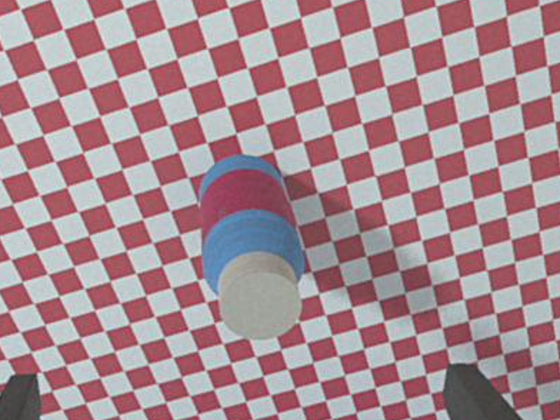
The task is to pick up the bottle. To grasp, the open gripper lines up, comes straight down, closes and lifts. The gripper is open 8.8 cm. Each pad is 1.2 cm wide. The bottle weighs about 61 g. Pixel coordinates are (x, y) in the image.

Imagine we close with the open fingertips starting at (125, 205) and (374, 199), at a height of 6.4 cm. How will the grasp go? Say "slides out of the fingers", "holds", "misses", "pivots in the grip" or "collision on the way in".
misses
